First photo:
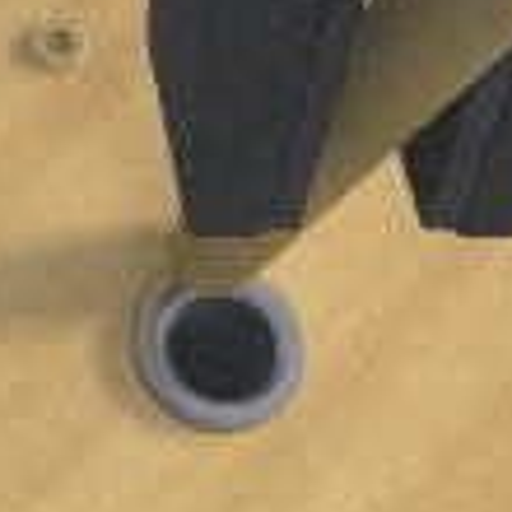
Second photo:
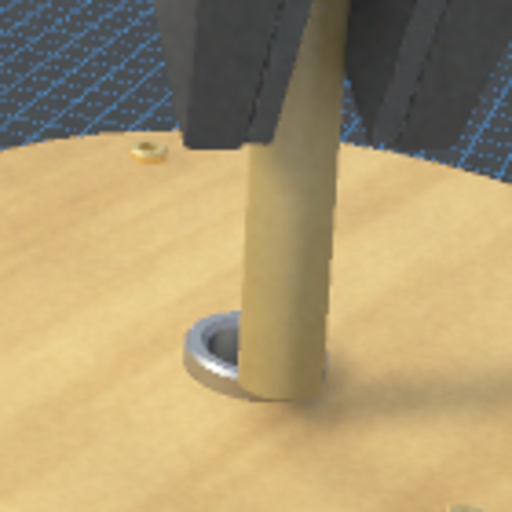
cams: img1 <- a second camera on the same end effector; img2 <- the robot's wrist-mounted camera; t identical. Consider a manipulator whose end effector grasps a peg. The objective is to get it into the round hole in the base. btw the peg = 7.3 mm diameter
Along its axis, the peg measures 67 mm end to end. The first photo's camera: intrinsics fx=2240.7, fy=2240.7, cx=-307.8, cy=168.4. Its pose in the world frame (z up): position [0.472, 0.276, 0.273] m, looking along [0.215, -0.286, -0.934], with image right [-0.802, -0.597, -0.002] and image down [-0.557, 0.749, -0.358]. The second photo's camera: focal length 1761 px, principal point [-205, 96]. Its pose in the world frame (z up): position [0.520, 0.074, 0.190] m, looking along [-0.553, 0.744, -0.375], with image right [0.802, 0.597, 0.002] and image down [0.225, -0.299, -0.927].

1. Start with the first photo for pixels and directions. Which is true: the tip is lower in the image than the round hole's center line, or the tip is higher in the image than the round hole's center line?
Higher

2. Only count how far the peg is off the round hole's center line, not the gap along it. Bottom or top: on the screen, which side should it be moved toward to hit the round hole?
bottom

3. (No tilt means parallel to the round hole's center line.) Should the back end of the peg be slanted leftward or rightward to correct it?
It should be slanted leftward.

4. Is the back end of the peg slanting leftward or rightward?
It slants rightward.

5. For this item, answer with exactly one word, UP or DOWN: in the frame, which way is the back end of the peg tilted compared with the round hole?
DOWN

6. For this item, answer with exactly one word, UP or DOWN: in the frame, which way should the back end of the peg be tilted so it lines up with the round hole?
UP

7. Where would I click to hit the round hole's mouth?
[223, 344]

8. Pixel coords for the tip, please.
[212, 250]

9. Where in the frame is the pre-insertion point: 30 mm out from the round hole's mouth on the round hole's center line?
[326, 210]

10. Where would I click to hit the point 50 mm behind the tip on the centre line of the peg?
[438, 22]

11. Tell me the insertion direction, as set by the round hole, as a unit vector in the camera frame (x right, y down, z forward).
[0.00, 0.36, 0.93]

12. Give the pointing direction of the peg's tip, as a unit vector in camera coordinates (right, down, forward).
[-0.03, 0.29, 0.96]

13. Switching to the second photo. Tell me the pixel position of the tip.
[280, 381]

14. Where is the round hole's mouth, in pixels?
[255, 343]

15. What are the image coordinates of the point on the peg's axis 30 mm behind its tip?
[299, 54]

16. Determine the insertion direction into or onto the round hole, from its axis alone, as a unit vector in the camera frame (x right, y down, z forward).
[0.00, 0.93, 0.37]

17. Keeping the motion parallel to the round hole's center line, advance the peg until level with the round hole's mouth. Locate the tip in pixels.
[279, 385]

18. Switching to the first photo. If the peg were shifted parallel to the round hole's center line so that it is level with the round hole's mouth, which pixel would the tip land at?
[211, 252]
